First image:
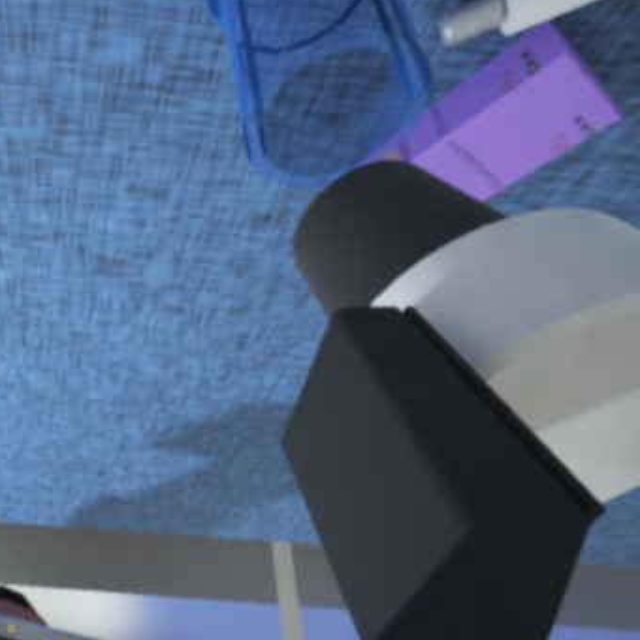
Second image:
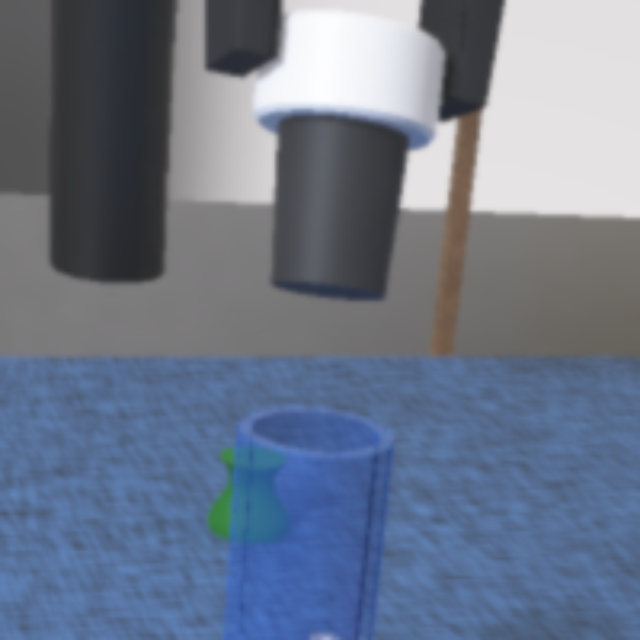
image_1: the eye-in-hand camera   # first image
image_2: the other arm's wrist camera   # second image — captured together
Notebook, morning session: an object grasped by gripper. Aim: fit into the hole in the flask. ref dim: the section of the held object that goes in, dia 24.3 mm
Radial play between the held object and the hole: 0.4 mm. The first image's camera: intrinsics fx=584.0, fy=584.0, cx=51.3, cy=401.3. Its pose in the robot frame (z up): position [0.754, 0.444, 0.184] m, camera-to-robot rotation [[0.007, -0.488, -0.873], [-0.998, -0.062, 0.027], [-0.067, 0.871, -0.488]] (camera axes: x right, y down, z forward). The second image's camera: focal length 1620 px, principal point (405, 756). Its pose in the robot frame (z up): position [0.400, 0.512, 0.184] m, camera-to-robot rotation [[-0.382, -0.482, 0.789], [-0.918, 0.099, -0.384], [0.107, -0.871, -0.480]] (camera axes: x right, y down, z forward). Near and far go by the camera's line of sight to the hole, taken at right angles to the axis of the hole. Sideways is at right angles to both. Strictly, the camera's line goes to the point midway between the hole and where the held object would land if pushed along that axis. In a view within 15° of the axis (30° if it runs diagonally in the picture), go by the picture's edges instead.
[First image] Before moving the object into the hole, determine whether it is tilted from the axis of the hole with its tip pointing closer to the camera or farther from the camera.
Farther
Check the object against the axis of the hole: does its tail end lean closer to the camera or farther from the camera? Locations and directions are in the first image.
Closer
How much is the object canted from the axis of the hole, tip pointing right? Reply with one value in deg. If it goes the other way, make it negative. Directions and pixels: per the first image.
-17
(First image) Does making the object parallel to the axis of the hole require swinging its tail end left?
Yes
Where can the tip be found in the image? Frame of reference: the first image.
(362, 229)
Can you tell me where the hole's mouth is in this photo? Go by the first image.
(332, 119)
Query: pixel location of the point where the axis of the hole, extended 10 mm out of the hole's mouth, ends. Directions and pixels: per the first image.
(342, 156)
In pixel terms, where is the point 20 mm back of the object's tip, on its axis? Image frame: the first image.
(433, 299)
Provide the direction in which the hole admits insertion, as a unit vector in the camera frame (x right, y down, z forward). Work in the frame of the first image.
[0.07, -0.87, 0.49]
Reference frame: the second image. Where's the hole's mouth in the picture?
(315, 430)
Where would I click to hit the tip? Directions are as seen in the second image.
(328, 291)
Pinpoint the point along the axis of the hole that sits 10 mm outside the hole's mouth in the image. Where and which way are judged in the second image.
(320, 380)
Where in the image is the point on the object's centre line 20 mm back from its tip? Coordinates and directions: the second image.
(339, 181)
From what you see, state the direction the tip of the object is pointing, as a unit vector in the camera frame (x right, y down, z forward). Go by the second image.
[-0.11, 0.98, 0.15]
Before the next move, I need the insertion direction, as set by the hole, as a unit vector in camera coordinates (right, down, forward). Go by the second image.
[-0.11, 0.87, 0.48]
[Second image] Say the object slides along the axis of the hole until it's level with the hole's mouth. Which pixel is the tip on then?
(316, 430)
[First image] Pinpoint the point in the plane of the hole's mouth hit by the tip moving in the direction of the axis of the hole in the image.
(333, 119)
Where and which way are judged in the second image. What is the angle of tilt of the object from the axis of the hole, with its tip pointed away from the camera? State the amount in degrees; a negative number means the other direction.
-20
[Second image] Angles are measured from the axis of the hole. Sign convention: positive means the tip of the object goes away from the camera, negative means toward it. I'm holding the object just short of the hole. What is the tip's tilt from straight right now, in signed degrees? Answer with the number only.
-20
